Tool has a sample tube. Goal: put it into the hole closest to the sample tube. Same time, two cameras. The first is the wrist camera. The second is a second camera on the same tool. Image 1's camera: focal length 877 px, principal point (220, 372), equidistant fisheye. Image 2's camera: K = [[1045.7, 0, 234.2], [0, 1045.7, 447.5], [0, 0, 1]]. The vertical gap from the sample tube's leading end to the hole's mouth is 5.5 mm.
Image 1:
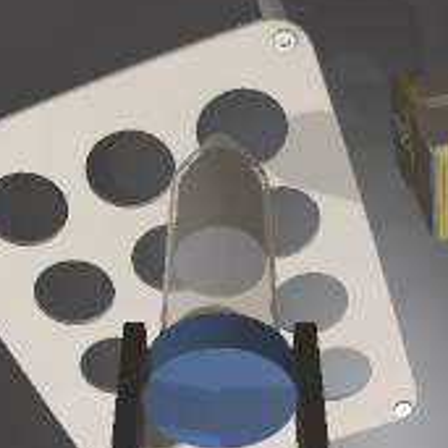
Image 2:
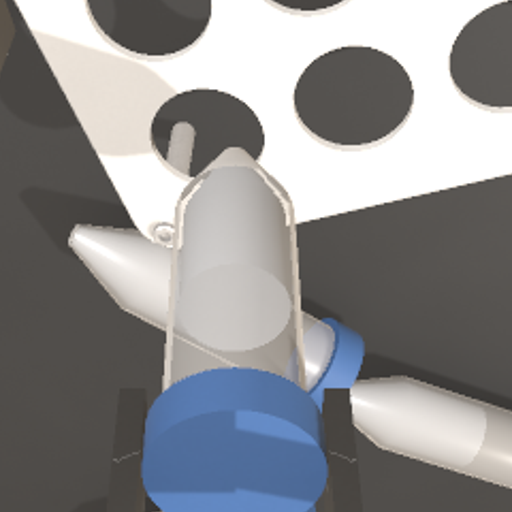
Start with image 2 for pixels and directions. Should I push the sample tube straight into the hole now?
Not yet. Tilt the sample tube's rear end 4° to the left and 5° away from the viewer, pivoting on its tip. Shift the sample tube 5.3 mm to the left and 0.7 mm away from the viewer. Then push it straight in.
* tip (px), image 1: (220, 142)
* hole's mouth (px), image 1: (242, 130)
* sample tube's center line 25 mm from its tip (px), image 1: (220, 209)
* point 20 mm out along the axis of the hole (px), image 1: (251, 173)
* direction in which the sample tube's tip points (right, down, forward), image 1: [0.00, -0.73, 0.68]
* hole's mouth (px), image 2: (207, 139)
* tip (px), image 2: (234, 159)
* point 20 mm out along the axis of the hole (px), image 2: (196, 210)
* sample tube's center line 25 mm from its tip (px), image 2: (234, 243)
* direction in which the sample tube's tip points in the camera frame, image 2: [0.00, -0.73, 0.68]
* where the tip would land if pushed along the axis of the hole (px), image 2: (236, 140)
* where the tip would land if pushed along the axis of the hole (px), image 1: (218, 131)
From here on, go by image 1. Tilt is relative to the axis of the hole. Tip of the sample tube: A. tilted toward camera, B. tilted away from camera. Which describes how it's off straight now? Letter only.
A
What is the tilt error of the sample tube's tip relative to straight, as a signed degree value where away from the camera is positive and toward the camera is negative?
-4°
